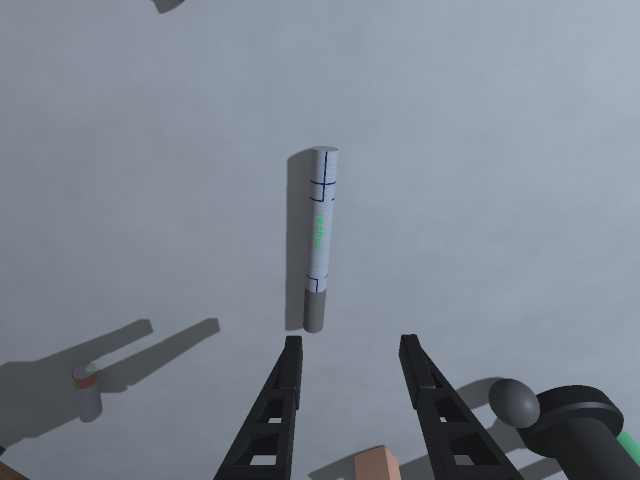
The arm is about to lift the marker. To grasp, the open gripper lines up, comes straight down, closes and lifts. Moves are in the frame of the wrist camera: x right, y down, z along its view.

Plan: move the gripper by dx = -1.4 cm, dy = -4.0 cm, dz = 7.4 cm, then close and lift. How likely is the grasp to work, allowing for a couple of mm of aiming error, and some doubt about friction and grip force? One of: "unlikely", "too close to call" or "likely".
too close to call

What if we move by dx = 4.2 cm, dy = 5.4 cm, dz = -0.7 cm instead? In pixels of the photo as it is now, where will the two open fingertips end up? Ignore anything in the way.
(397, 475) and (500, 476)

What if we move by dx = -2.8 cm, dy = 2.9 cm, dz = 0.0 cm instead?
(240, 408) and (337, 408)

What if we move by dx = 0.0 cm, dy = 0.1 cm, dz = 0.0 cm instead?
(302, 346) and (399, 346)

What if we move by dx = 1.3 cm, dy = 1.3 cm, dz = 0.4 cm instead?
(330, 370) and (424, 370)
